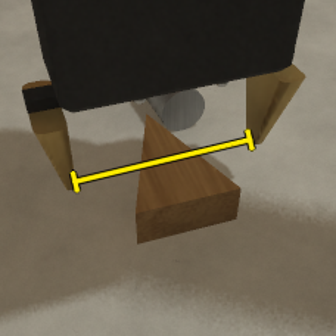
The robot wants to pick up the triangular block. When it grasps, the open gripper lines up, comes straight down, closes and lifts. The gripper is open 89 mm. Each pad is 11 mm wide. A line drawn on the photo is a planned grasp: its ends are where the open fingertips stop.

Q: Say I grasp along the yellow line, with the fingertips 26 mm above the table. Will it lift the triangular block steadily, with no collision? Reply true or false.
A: false
